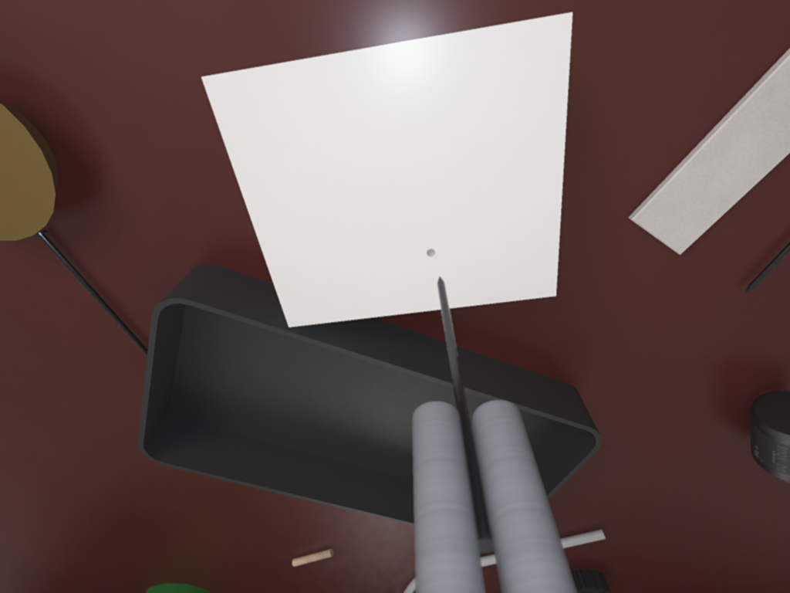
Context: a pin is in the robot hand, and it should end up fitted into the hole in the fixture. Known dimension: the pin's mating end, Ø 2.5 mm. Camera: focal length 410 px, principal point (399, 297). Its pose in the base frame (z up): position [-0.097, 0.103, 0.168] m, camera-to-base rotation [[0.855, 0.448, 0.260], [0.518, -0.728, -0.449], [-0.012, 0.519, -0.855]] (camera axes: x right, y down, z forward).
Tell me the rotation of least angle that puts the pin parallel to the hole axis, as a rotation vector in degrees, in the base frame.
[-4, -4, 0]
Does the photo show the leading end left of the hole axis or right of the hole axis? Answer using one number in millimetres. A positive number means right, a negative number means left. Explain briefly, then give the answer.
Leading end at (439, 276), hole at (430, 252)
Gap along the axis ≈ 21.6 mm
Pushed straight in, it lands at (435, 248)
Its miss has a component of 5.0 px right
Scale that way ≈ 2.75 px/mm
Offset = 5.0 / 2.75 = 1.8 mm
Answer: +1.8
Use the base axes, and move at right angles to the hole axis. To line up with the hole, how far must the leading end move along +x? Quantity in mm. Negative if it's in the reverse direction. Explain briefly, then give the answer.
Move right ≈ -1.8 mm, along [0.76, 0.66, 0.00]
Move farther from the camera ≈ 1.5 mm, along [0.66, -0.76, 0.00]
x: -1.8 × 0.76 + 1.5 × 0.66 = -0.4 mm
Answer: -0.4
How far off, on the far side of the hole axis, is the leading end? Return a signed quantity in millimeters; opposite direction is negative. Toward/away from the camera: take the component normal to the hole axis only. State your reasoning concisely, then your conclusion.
Leading end at (439, 276), hole at (430, 252)
Gap along the axis ≈ 21.6 mm
Pushed straight in, it lands at (435, 248)
Its miss has a component of 3.7 px closer to the camera
Scale that way ≈ 2.49 px/mm
Offset = 3.7 / 2.49 = 1.5 mm
Answer: -1.5
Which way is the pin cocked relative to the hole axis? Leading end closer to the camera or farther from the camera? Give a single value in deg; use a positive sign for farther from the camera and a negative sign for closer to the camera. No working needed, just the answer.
-6
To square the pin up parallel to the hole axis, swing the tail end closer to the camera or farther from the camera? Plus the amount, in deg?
closer, 6°
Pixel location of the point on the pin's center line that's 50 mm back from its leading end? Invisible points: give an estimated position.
(461, 403)
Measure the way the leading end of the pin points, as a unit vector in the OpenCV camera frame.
[-0.02, -0.60, 0.80]
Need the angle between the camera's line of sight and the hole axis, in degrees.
25°
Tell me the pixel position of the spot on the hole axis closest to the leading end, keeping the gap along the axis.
(434, 281)
